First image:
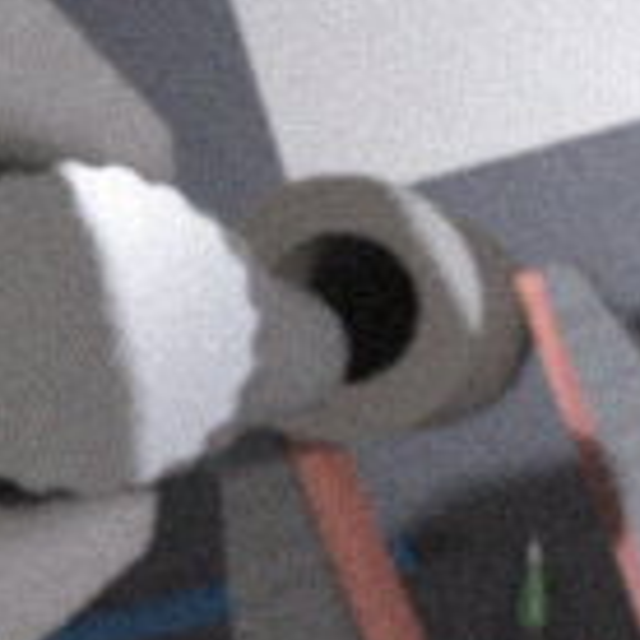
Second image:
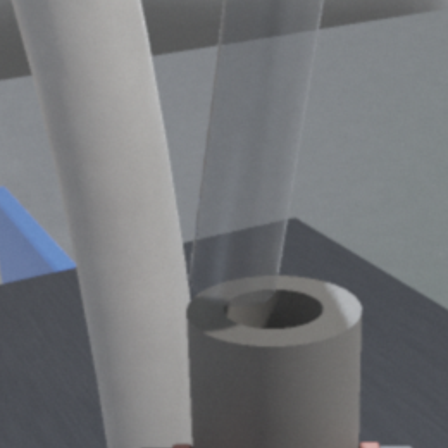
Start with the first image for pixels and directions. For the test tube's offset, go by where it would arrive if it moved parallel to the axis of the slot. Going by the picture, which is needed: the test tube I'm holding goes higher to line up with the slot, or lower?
higher
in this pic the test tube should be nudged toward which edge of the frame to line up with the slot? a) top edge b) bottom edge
a
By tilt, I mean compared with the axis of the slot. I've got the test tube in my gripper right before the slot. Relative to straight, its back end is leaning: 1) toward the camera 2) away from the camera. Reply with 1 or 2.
1
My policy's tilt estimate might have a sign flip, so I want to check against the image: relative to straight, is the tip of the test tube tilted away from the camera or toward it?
The tip is tilted away from the camera.
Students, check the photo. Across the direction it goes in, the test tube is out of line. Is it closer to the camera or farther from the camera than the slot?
Farther
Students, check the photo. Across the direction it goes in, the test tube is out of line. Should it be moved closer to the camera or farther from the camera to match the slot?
Closer
